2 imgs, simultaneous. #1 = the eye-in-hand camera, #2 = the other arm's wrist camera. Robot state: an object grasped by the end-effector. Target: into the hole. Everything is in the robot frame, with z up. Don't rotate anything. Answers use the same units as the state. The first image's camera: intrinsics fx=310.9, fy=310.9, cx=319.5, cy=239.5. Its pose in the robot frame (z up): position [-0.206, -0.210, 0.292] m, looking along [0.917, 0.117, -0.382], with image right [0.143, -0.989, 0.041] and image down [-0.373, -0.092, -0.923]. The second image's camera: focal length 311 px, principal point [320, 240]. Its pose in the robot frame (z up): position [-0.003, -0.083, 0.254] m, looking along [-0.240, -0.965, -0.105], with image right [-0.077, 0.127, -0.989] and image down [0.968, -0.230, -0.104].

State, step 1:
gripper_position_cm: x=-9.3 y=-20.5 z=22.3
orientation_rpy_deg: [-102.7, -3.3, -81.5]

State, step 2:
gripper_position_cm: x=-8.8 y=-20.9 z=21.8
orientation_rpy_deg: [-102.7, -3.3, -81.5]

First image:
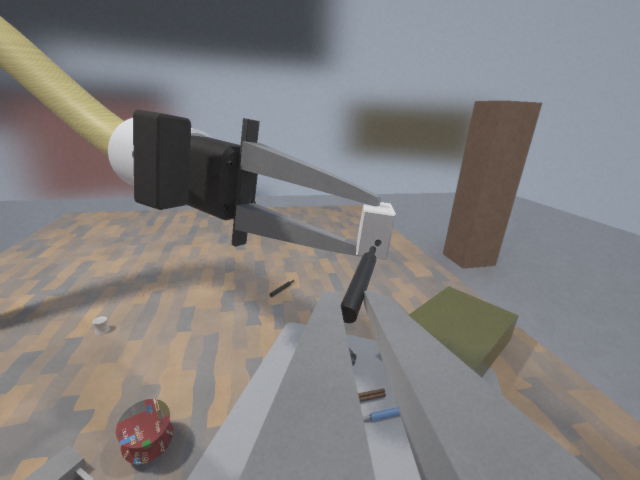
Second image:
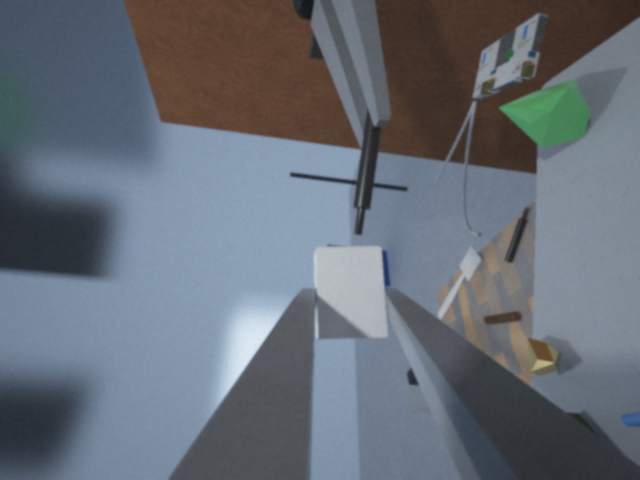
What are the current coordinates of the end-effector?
x=-8.8 y=-20.9 z=21.8
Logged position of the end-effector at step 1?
x=-9.3 y=-20.5 z=22.3
